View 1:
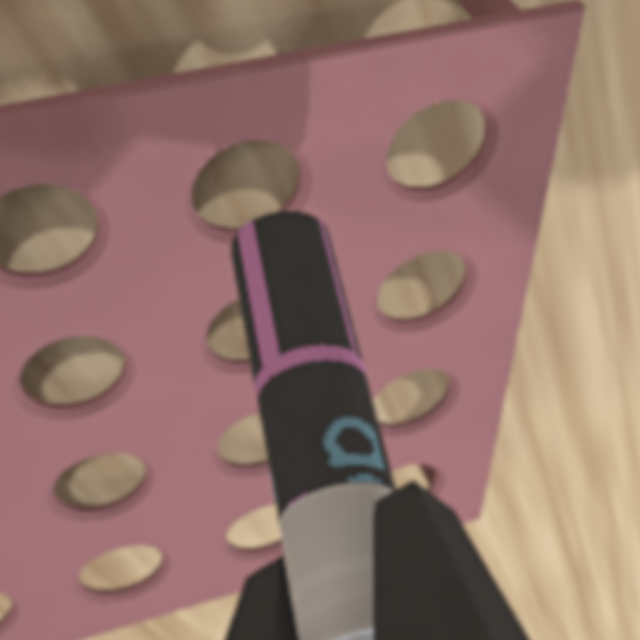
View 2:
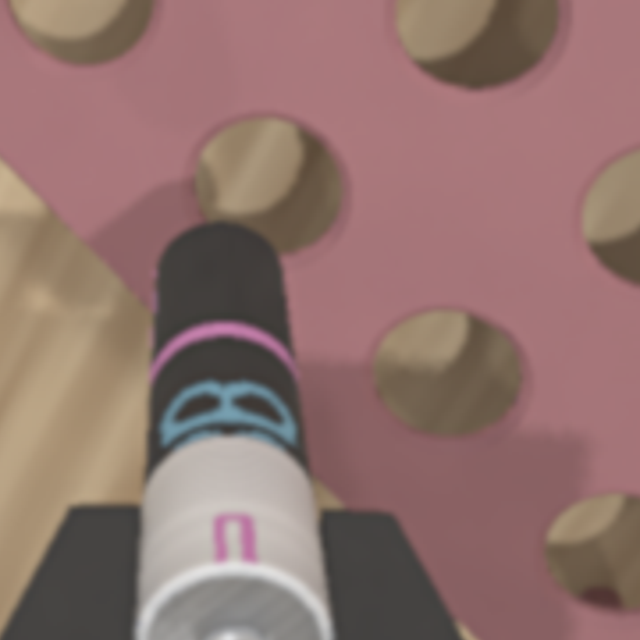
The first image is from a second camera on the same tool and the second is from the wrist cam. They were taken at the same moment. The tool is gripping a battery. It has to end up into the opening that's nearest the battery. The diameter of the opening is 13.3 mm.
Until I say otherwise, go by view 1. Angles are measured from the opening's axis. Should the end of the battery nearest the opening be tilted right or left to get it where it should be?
left

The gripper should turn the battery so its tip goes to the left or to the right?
So the tip goes to the left.

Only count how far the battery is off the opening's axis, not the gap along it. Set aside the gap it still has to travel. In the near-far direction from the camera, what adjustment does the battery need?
Move it farther from the camera.

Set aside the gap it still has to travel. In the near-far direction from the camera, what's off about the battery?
It's too near the camera.

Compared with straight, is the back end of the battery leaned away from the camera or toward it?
Away from the camera
